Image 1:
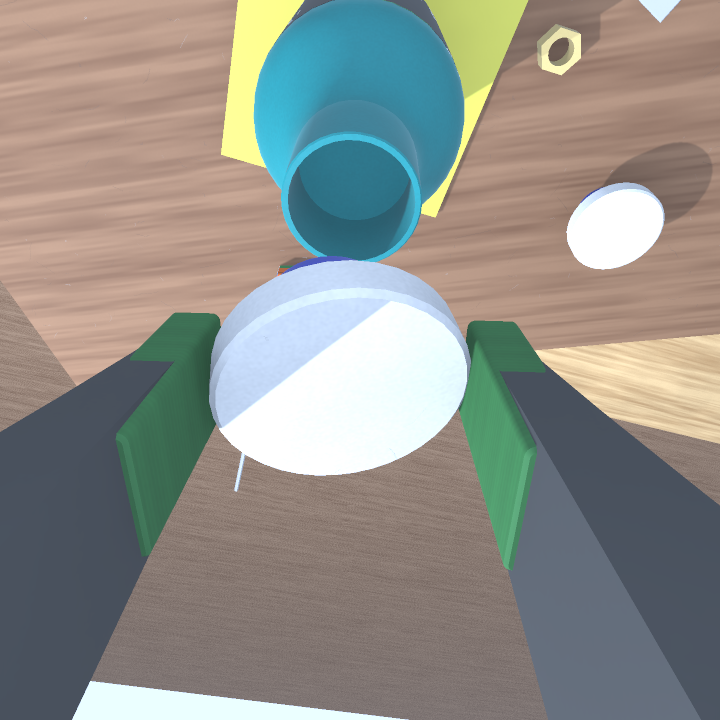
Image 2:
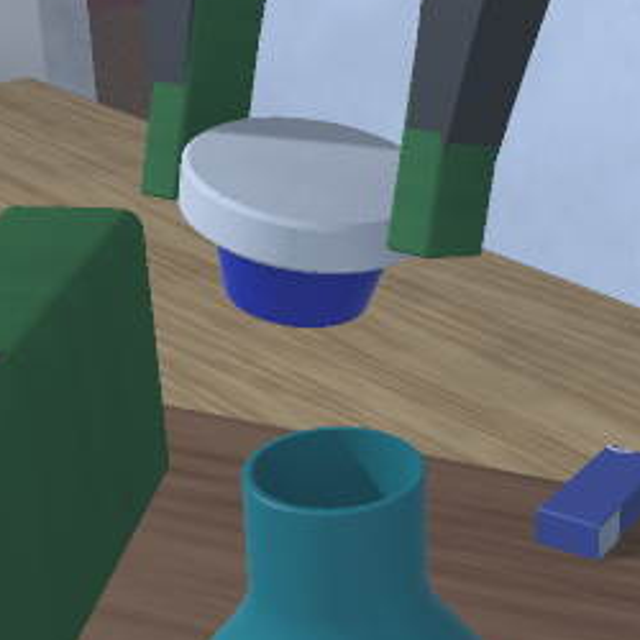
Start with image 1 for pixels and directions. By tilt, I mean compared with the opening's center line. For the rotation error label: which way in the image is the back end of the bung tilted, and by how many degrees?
Right, 11°
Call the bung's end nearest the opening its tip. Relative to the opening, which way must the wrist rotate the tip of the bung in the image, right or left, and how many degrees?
Right, 11 degrees
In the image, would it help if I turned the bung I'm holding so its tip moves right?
Yes
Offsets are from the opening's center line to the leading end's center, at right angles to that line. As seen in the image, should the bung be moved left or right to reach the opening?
Right
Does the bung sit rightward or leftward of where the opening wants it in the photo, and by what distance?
Leftward, 3 mm
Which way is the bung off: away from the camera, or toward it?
away
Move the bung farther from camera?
No
